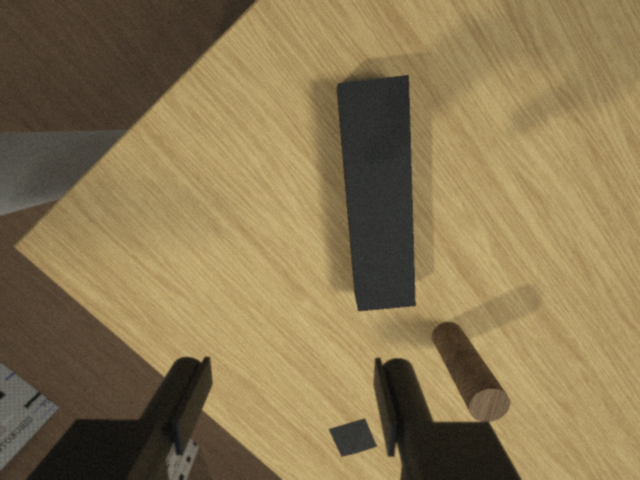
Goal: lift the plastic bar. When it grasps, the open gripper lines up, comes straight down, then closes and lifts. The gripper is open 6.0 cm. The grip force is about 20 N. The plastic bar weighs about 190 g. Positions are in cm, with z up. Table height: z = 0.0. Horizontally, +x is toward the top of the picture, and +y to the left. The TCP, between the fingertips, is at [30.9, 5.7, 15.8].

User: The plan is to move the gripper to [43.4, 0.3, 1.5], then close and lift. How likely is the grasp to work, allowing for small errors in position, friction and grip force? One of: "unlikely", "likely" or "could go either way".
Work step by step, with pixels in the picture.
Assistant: Open fingertips: [342, 62] and [434, 63]
Their height above the table: 1.5 cm
Way in: clear.
Between the pads: nothing. They close 0.3 cm to the side of it.
Answer: unlikely

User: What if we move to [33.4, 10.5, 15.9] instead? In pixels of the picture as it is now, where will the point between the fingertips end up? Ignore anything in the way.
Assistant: [154, 311]

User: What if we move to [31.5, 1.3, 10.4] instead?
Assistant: [387, 291]

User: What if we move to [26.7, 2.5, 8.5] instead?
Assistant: [358, 349]

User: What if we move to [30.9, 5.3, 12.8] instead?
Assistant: [307, 326]
